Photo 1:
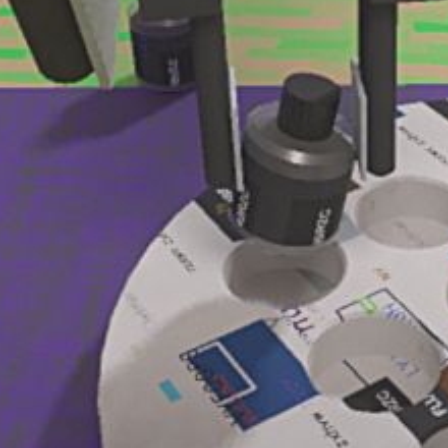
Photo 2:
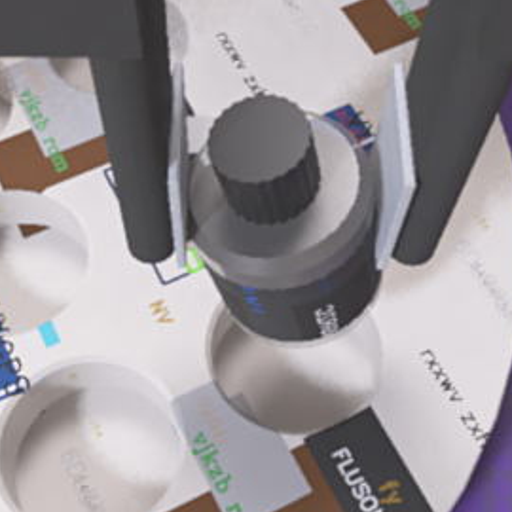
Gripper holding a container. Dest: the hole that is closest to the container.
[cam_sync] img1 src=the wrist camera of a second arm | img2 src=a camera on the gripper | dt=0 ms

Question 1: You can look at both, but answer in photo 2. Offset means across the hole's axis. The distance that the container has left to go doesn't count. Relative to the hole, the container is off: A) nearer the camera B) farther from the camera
B
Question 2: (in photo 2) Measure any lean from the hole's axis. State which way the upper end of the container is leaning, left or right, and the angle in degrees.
Left, 12 degrees
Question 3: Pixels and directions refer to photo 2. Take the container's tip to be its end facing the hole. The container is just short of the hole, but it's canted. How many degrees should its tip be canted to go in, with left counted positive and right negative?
+12°
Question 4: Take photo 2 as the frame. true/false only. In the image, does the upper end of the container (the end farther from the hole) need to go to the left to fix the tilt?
false
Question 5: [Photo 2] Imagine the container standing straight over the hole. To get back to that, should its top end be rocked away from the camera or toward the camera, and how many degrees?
Away from the camera, 3 degrees.
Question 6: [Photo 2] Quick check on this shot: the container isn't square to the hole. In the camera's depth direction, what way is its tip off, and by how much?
Away from the camera, 3°
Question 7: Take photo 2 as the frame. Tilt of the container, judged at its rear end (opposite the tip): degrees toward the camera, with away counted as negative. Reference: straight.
3°
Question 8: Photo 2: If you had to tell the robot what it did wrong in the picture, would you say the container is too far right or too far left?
I'd say it's too far left.
